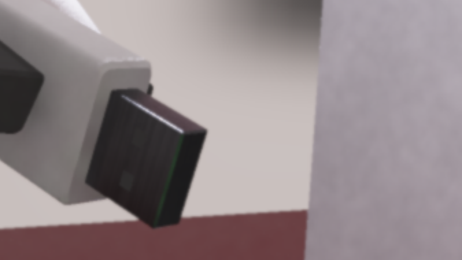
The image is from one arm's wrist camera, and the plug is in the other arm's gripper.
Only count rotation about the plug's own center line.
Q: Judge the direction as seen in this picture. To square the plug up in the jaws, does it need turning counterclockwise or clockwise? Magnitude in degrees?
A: clockwise, 7°
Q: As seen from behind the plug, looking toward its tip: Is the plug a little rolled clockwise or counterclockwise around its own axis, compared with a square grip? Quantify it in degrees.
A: clockwise, 7°
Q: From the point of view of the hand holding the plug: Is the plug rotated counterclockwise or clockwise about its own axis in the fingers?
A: clockwise
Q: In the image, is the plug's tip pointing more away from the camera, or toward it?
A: toward
